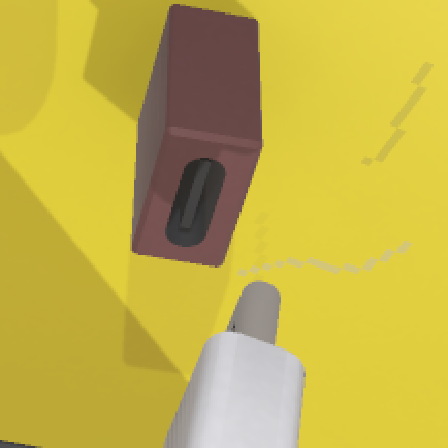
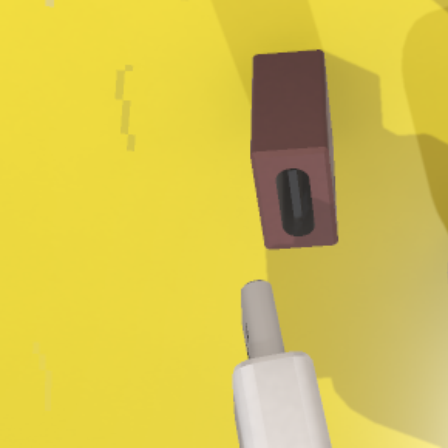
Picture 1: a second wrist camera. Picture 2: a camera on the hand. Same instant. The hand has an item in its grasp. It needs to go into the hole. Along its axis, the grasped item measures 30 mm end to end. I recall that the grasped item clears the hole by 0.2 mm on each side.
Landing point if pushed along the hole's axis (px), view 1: (243, 208)
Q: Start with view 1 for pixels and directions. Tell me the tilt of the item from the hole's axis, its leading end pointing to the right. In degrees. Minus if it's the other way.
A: +7
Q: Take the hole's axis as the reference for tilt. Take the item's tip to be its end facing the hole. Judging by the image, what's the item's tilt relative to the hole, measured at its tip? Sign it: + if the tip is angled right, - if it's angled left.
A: 7°
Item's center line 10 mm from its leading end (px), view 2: (278, 420)
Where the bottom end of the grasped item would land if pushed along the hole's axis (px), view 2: (257, 208)
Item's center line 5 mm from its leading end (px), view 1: (238, 381)
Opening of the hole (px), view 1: (195, 203)
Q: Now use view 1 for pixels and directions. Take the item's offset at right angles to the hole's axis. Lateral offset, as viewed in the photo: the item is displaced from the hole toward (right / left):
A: Right
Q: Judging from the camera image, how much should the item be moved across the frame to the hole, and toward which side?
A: 3.4 mm toward the left
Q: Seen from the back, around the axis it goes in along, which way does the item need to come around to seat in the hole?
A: Counterclockwise
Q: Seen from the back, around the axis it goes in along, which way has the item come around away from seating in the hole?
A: Clockwise
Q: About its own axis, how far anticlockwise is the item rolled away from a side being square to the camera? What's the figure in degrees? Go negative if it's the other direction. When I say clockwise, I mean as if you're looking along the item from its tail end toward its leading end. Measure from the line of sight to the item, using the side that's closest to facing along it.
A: -12
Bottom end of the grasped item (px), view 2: (256, 304)
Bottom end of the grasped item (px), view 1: (246, 330)
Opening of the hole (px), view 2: (295, 203)
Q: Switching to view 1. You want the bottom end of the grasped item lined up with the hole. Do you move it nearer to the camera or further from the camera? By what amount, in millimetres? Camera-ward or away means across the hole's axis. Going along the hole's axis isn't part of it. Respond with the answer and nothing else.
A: 0.5 mm nearer
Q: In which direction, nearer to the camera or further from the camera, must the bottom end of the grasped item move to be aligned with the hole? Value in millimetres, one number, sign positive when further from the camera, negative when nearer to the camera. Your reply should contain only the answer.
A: -0.5
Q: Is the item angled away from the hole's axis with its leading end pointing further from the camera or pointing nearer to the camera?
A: Further
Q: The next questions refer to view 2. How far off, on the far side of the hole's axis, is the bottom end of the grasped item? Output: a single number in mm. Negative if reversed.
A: +0.6
